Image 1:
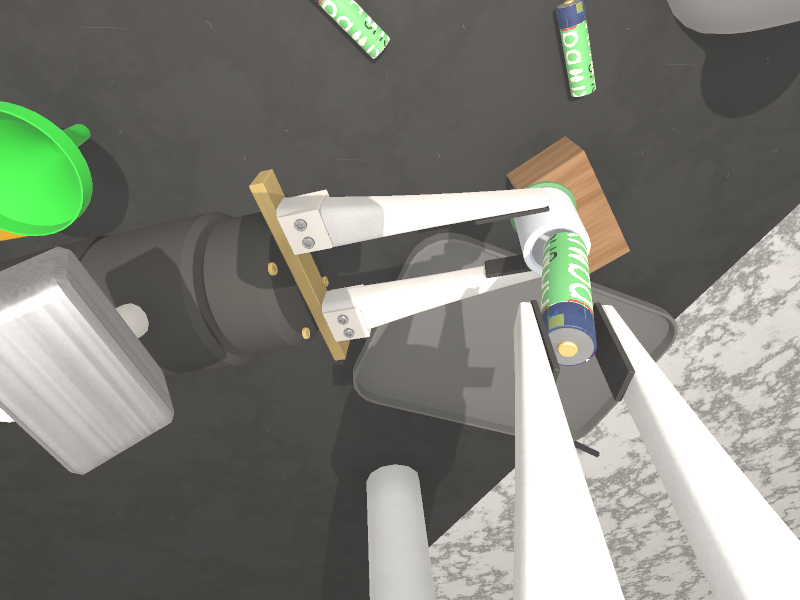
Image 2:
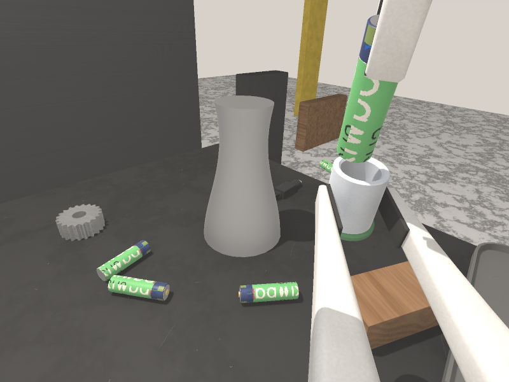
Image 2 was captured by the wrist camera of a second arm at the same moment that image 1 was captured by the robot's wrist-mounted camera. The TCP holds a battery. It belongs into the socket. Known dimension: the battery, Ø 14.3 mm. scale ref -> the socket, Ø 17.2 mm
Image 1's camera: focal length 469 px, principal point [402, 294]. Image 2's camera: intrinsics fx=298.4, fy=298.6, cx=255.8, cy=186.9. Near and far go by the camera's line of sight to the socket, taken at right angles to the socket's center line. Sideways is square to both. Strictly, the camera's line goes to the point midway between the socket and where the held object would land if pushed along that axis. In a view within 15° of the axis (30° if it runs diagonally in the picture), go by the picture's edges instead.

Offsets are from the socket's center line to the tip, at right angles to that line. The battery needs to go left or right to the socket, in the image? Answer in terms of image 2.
Right

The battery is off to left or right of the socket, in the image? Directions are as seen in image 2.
Left

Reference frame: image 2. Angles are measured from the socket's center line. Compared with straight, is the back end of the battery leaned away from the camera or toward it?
Toward the camera

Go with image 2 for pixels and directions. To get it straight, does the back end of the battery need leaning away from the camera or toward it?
Away from the camera
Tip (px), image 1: [564, 249]
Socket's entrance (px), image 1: [556, 251]
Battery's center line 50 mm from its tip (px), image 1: [567, 347]
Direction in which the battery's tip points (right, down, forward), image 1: [0.25, -0.58, 0.77]
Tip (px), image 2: [353, 151]
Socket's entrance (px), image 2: [361, 168]
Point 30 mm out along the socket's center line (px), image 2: [382, 99]
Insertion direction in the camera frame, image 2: [-0.04, 0.79, 0.61]
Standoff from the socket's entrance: 6.9 mm
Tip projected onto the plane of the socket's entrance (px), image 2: [350, 165]
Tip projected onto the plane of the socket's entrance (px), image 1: [560, 239]

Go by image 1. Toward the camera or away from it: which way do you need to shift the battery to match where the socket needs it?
Away

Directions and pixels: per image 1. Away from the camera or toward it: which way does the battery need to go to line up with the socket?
away
